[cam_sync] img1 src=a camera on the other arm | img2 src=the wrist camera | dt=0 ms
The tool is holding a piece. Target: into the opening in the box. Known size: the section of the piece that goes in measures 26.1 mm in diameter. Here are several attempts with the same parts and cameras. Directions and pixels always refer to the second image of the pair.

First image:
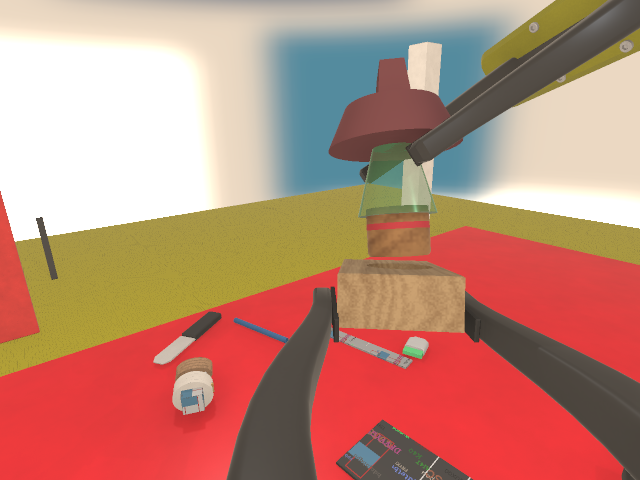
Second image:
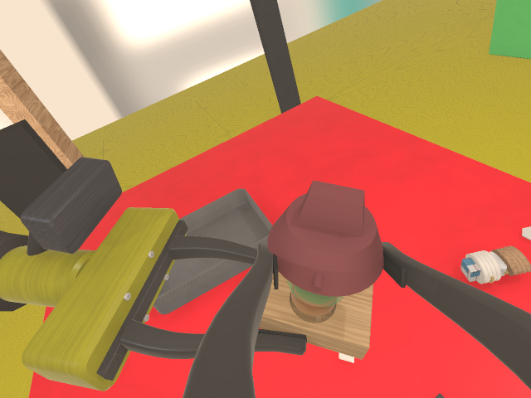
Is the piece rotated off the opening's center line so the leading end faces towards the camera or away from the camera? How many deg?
Towards, 4.0°
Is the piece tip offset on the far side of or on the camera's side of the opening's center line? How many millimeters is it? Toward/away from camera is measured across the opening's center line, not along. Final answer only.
Far side, 0.1 mm

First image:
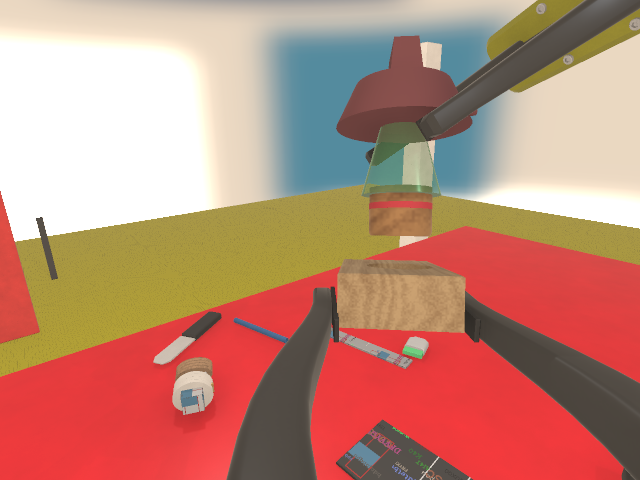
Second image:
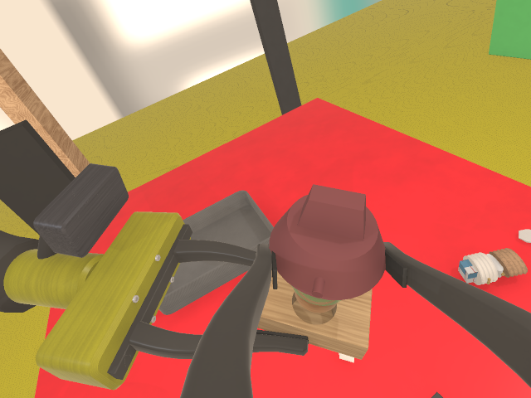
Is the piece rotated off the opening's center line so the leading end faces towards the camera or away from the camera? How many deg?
0.0°
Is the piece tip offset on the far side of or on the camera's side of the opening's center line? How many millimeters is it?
0.0 mm

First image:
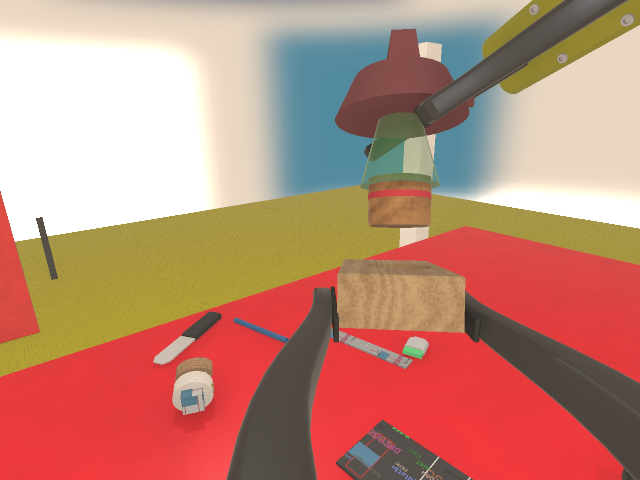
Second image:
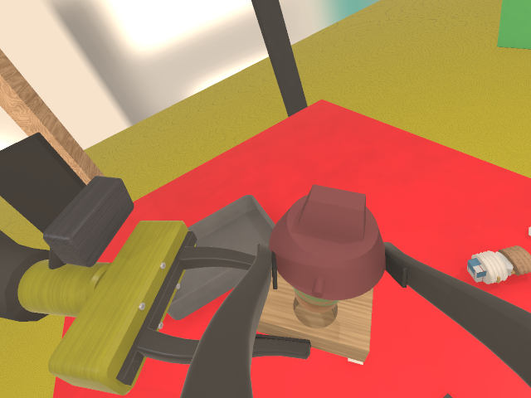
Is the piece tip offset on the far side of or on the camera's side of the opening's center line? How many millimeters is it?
Far side, 0.4 mm
